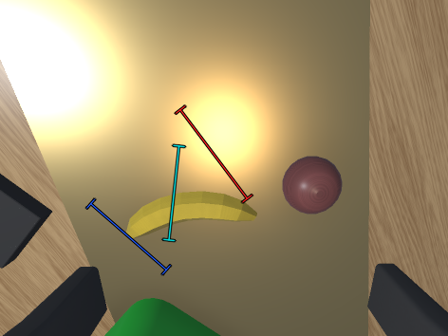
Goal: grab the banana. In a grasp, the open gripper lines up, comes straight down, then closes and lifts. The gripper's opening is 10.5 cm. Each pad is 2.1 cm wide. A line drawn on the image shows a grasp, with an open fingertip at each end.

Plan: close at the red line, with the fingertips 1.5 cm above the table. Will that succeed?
No
